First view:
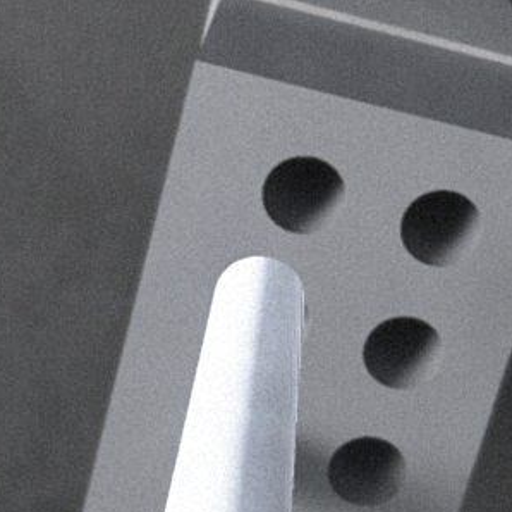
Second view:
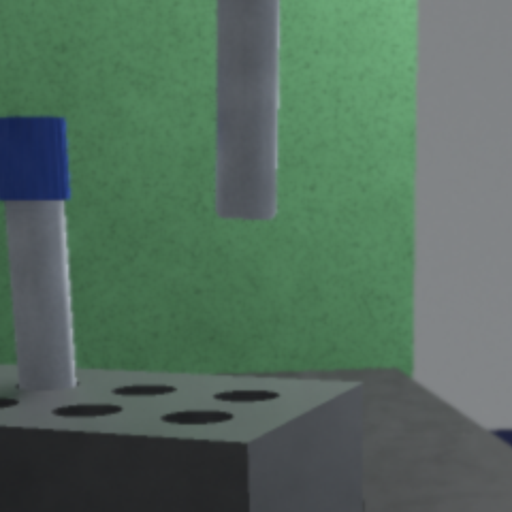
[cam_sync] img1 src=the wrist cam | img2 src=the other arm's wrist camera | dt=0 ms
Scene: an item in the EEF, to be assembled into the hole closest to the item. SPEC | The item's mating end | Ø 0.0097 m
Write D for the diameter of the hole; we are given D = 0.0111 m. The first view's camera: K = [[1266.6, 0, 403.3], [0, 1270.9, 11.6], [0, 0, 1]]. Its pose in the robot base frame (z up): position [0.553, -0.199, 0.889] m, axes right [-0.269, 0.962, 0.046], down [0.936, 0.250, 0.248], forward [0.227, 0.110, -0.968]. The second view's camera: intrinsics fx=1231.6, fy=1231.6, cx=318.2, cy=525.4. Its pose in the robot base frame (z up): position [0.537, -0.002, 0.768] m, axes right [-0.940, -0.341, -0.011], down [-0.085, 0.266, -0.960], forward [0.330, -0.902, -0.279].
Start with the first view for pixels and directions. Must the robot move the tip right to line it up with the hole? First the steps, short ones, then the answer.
Tip at (260, 294), hole at (303, 195)
Gap along the axis ≈ 28.3 mm
Pushed straight in, it lands at (274, 194)
Its miss has a component of 29.5 px left
Scale that way ≈ 7.61 px/mm
Offset = 29.5 / 7.61 = 3.9 mm
Answer: yes
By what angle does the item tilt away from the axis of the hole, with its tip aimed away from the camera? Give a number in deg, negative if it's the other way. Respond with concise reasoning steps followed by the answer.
Tip at (260, 294)
30 mm back along its center line: (239, 442)
If it were straight, that would be at (238, 454)
The difference has a component of 12.0 px closer to the camera
At about 10.21 px/mm, that's 12.0 / 10.21 = 1.2 mm
Its tail end leans asin(1.2 / 30) = 2° that way, so its tip points farther from the camera
Answer: 2
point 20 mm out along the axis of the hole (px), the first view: (298, 262)
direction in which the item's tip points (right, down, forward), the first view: [-0.05, -0.21, 0.98]
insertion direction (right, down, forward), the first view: [-0.05, -0.25, 0.97]
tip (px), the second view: (245, 217)
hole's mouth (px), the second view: (246, 395)
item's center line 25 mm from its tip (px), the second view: (247, 52)
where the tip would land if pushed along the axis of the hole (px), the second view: (250, 391)
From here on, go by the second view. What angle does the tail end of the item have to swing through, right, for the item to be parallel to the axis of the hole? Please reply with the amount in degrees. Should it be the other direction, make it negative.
-2
